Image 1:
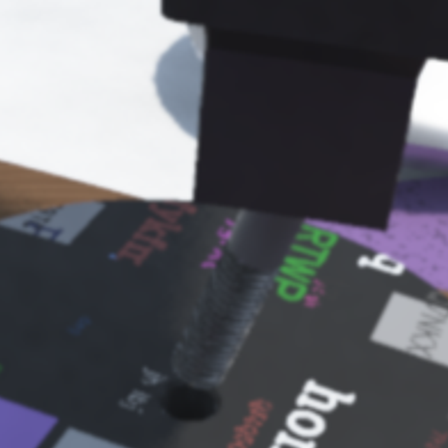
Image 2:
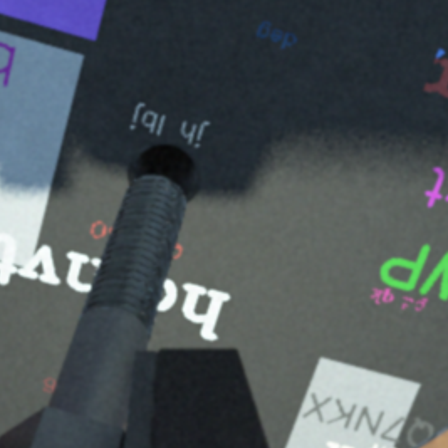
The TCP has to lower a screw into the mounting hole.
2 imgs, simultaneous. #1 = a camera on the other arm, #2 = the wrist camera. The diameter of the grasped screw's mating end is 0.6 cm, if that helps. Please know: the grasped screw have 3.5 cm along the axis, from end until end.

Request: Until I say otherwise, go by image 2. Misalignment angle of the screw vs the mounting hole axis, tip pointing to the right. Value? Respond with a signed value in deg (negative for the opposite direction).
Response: 4
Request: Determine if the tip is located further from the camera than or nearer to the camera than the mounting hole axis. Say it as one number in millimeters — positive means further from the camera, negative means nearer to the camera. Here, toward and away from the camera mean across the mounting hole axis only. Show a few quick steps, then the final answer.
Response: Image 2: tip at (155, 199), mounting hole at (164, 175)
Image 1: tip at (197, 368), mounting hole at (189, 399)
Let g be the gap along the axis, d the offset away from image 2's camera, and s the offset to the right in image 2
s ≈ -0.4 mm
In image 2 it looks 2.3 mm out along the axis: 0.37 g + 0.93 d = 2.3
In image 1 it looks 3.4 mm out along the axis: 0.77 g - 0.14 d + 0.63 s = 3.4
Solving: g = 4.8 mm, d = 0.5 mm
Final answer: 0.5
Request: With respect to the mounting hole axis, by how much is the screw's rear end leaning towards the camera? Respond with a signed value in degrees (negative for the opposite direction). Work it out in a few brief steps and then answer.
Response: If it were straight, the screw would be seen about 23° from end-on
It's seen about 39° from end-on
Its rear end leans 39 - 23 = 16° further from the camera, so its tip points nearer to the camera
Final answer: -16
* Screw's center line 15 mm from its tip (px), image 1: (246, 269)
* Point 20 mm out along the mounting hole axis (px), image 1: (206, 245)
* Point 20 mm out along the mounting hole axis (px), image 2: (147, 267)
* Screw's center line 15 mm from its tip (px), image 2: (120, 309)
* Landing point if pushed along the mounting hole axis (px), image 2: (159, 180)
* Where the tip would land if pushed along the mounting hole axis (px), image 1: (193, 403)
